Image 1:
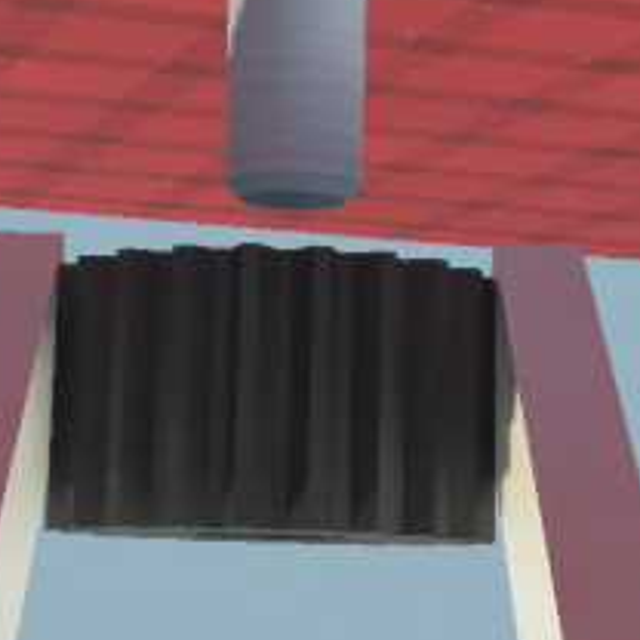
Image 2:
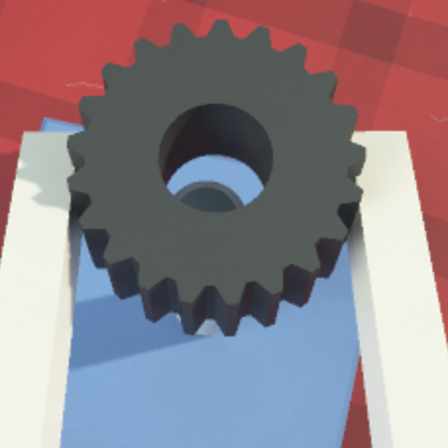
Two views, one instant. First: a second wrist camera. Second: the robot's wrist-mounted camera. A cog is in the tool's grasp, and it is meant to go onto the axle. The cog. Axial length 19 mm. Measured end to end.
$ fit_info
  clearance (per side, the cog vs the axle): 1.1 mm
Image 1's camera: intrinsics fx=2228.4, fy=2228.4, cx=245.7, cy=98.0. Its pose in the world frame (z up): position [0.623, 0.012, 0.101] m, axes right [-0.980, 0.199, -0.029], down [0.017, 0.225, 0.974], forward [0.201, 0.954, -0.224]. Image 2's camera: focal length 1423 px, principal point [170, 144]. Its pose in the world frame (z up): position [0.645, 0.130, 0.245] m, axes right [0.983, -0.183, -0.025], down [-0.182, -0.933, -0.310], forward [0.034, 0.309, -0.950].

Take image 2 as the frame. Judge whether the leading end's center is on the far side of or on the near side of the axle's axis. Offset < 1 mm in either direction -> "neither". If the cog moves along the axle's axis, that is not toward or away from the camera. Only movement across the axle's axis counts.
neither
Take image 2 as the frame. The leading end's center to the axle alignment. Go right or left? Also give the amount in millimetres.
1.1 mm left
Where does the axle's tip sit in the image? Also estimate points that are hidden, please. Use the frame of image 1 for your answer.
[292, 200]
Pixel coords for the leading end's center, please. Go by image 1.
[275, 278]
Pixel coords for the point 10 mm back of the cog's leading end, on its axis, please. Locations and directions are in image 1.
[272, 412]
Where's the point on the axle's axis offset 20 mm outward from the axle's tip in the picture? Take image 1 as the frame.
[285, 466]
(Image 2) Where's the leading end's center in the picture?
[214, 203]
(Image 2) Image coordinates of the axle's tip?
[206, 217]
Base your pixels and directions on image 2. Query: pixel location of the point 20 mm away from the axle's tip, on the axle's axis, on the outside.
[205, 171]
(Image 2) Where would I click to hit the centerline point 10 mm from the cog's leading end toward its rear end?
[215, 180]
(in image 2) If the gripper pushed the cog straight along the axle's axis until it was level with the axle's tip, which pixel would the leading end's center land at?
[214, 216]
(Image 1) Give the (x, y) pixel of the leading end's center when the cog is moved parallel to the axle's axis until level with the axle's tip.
[277, 200]
